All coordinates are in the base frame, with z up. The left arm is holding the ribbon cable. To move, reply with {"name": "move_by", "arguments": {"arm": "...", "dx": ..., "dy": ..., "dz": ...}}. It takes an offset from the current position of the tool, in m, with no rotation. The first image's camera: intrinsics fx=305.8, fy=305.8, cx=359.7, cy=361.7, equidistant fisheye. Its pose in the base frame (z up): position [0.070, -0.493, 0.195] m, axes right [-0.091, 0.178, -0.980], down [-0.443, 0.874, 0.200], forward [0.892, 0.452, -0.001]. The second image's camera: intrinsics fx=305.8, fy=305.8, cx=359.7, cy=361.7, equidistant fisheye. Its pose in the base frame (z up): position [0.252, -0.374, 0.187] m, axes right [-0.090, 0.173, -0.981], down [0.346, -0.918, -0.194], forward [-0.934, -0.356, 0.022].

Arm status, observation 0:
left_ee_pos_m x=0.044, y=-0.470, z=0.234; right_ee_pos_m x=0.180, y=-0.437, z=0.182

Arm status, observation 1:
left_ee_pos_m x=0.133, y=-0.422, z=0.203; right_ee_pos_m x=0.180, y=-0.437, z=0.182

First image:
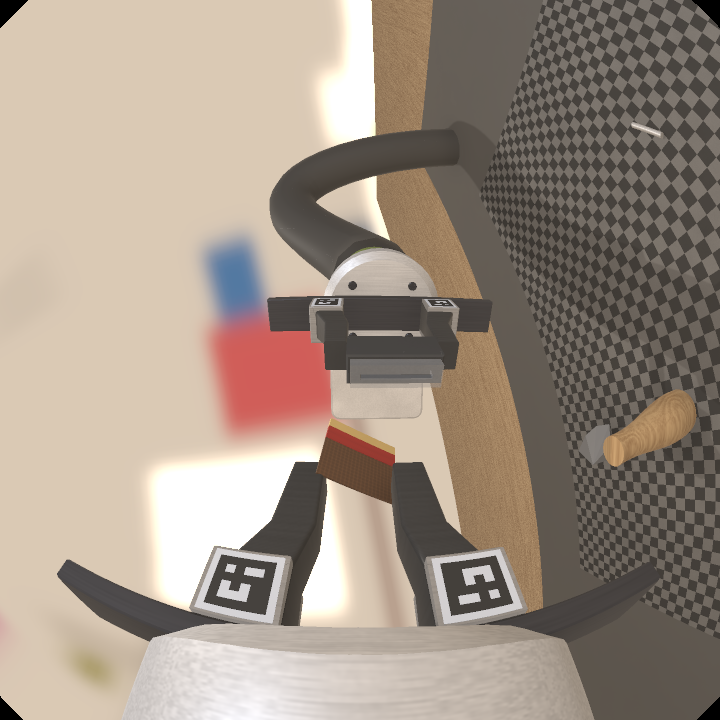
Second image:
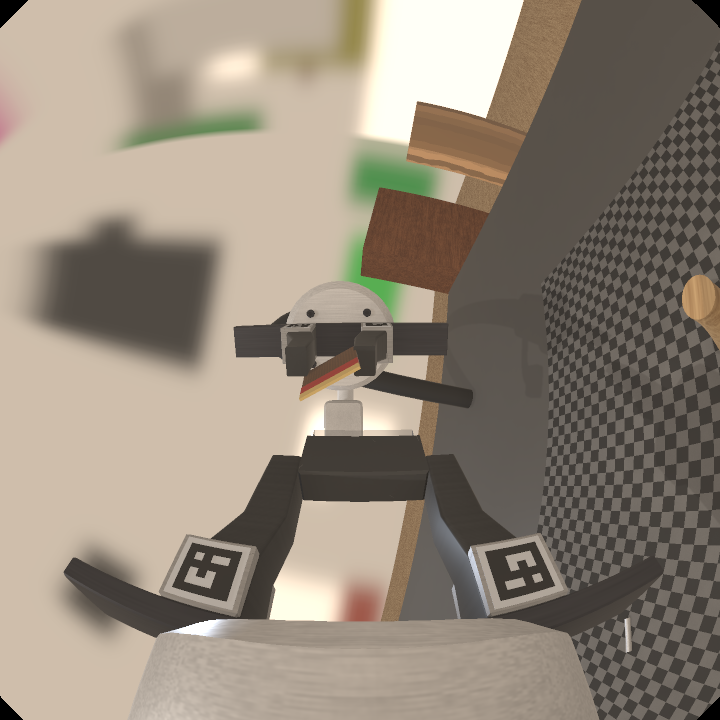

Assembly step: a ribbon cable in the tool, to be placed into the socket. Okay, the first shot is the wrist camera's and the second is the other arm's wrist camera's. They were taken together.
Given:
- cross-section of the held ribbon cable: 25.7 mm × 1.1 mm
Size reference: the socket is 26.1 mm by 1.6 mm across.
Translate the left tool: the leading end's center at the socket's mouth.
{"name": "move_by", "arguments": {"arm": "left", "dx": 0.011, "dy": -0.014, "dz": -0.016}}
